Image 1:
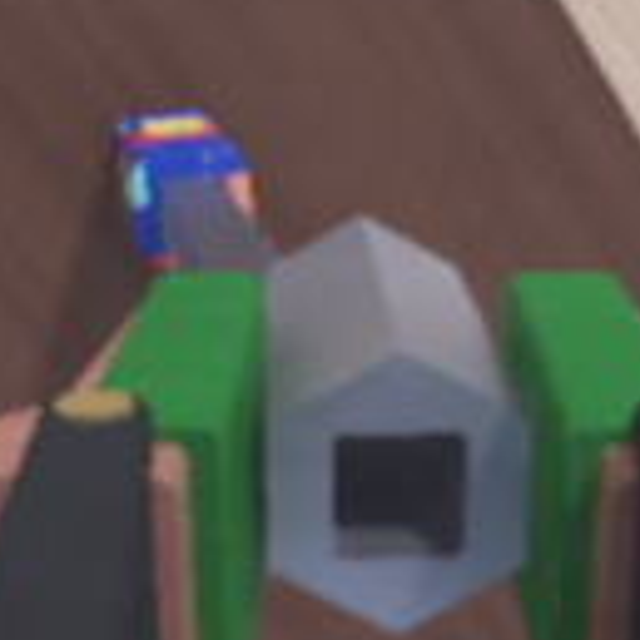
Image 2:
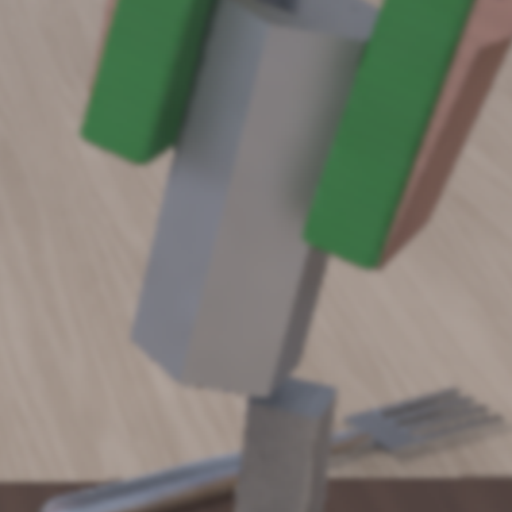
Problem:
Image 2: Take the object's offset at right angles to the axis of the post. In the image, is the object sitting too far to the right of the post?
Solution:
No
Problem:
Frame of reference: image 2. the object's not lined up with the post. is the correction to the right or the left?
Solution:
to the right
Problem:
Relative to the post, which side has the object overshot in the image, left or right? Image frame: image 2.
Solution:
Left
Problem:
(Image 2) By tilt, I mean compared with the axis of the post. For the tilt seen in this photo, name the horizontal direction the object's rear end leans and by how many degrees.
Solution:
Right, 8°
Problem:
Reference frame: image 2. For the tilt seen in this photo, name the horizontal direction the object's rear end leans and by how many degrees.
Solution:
Right, 8°
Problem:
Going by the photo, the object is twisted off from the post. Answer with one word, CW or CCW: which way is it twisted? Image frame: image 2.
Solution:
CW
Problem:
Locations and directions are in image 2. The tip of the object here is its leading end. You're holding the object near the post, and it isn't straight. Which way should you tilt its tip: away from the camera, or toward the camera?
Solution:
toward
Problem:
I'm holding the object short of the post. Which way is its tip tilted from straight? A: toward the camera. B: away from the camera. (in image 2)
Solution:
B
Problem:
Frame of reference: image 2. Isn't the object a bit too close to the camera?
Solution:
No
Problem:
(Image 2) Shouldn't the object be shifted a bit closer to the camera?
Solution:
Yes
